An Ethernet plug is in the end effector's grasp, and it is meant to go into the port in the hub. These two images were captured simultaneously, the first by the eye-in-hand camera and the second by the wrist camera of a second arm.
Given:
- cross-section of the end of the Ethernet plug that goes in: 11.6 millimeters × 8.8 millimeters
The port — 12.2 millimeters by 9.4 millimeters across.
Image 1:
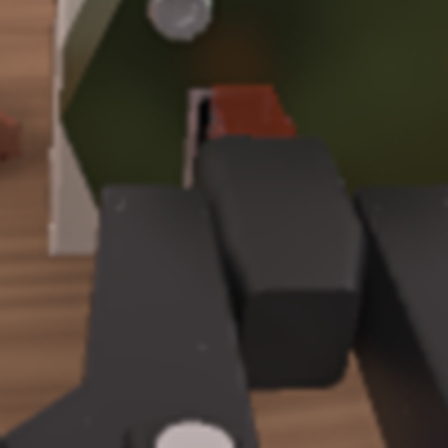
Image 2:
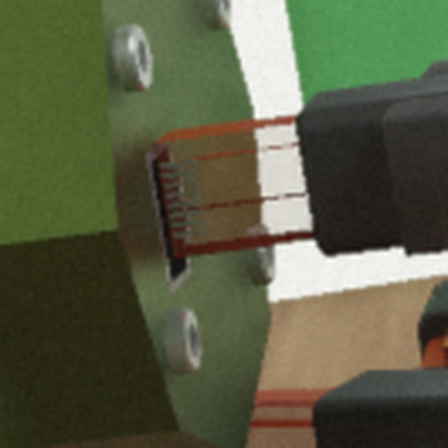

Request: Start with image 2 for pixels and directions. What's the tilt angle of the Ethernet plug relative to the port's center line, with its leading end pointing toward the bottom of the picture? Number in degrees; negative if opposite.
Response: 0

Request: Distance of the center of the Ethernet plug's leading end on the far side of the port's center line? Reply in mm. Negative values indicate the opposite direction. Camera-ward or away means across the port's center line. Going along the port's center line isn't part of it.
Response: 1
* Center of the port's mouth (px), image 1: [226, 146]
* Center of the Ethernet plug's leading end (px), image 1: [237, 132]
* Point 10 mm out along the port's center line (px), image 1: [238, 189]
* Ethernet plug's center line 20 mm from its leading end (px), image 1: [264, 225]
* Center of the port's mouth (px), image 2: [168, 215]
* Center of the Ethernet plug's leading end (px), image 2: [169, 194]
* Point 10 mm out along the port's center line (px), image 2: [267, 202]
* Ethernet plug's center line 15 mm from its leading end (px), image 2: [317, 174]
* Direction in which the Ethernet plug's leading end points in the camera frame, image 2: [-0.97, 0.14, 0.21]
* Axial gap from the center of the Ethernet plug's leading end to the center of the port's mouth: 0 mm
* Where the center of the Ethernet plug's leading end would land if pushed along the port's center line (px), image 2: [168, 194]
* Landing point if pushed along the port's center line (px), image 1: [237, 131]

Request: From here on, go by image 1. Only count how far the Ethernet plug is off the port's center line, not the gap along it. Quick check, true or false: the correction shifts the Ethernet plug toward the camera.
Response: False
